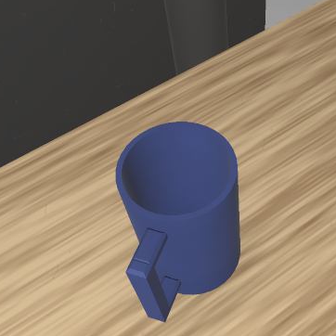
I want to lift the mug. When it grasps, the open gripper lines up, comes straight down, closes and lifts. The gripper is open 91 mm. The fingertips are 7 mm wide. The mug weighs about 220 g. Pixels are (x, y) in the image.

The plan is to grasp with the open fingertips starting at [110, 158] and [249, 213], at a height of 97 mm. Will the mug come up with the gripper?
Yes.
